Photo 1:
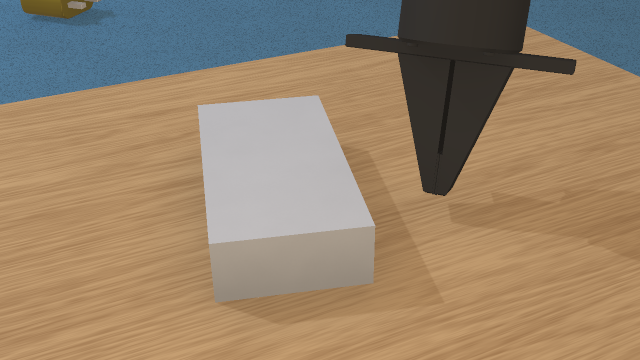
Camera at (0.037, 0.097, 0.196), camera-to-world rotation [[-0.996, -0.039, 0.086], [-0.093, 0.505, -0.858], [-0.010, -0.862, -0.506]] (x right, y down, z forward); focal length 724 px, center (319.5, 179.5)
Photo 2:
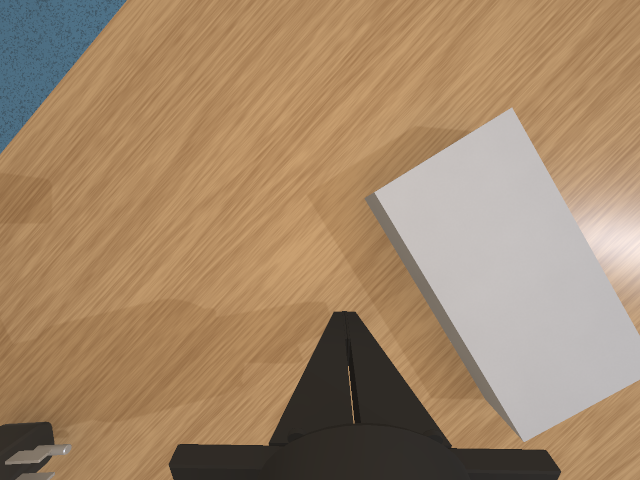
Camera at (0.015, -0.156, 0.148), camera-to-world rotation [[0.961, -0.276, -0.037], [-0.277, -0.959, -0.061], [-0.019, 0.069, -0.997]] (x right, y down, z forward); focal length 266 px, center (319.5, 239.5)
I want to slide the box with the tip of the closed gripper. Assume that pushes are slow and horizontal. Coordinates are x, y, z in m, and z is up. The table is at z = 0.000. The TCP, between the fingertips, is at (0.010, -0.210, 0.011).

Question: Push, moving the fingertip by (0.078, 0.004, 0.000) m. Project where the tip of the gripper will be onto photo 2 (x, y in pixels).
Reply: (488, 275)

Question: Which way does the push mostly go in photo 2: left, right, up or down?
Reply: right

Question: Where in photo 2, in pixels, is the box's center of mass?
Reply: (496, 275)

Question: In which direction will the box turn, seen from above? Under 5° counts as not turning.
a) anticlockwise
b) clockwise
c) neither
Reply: c
